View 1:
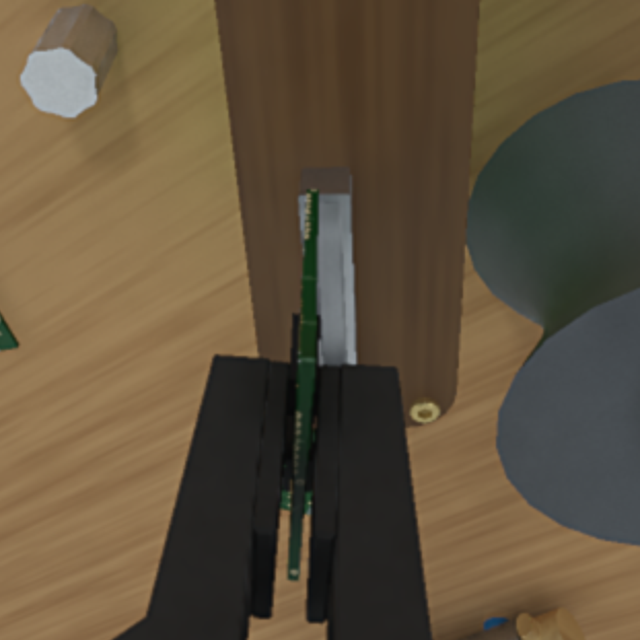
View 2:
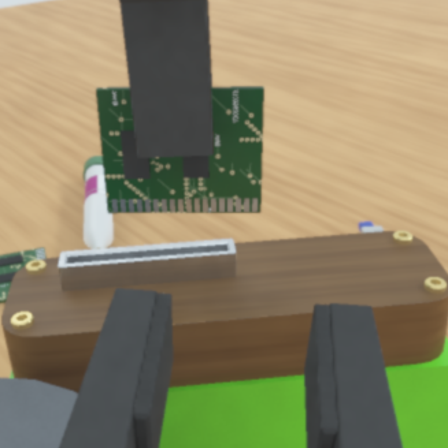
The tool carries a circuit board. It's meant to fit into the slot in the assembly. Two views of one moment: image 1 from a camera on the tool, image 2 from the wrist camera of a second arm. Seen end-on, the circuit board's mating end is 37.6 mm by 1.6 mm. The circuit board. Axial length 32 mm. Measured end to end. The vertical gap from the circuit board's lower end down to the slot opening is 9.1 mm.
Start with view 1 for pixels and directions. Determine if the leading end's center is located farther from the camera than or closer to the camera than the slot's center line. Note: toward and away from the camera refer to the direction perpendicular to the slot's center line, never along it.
Closer
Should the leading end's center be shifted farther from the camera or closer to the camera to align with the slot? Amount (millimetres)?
9.5 mm farther
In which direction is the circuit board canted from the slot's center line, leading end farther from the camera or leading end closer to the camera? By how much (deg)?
1° farther
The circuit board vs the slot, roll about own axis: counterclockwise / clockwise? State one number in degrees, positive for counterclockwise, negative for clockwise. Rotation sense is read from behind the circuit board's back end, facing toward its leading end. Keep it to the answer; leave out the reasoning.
-6
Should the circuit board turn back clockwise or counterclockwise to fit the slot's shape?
counterclockwise
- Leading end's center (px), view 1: (306, 301)
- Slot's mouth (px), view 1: (330, 310)
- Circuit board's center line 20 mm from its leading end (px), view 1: (302, 406)
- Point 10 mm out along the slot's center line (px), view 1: (329, 356)
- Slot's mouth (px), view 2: (147, 252)
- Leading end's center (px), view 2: (184, 211)
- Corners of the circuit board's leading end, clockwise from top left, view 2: (108, 210), (260, 210), (260, 213), (107, 213)
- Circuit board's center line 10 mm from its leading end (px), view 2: (183, 175)
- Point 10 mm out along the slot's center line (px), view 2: (144, 217)
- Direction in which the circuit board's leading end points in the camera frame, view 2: [0.01, 0.88, 0.48]
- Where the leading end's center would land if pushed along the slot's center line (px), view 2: (186, 243)
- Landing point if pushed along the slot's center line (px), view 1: (308, 261)
